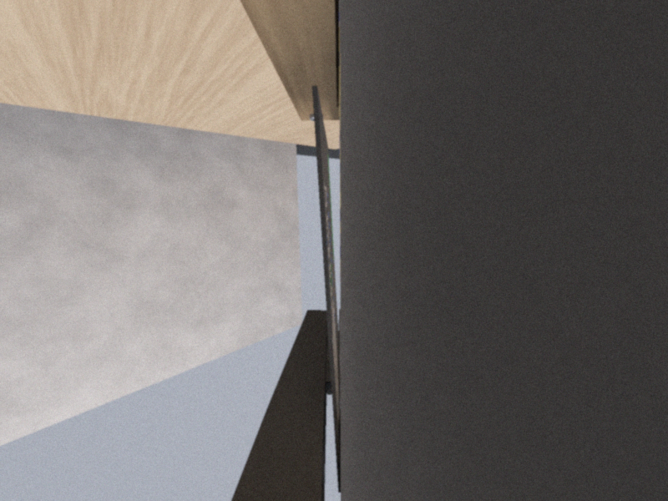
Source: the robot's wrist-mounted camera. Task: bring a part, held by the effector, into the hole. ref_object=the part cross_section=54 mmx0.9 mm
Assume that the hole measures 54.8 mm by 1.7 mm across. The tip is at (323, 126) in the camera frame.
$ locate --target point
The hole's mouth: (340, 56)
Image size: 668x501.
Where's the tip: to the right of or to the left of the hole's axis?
Left
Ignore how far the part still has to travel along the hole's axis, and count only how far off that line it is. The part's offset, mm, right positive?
-4 mm
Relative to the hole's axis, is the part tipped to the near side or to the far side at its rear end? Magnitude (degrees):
0 deg
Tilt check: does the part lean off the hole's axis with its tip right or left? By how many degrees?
Left, 3 deg
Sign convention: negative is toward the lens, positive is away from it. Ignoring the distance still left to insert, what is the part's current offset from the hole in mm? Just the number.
23
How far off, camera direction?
23 mm too far from the camera.
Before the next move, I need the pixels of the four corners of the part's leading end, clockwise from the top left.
(312, 88), (317, 88), (327, 144), (325, 144)
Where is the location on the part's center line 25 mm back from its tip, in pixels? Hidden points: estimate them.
(328, 219)
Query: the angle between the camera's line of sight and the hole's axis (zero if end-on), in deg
65 deg
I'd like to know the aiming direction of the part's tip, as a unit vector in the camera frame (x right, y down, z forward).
[-0.05, -0.98, -0.20]
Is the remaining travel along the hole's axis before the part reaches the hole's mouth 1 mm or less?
No
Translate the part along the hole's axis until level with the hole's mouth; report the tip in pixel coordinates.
(322, 101)
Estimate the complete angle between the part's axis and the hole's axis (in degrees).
3 deg
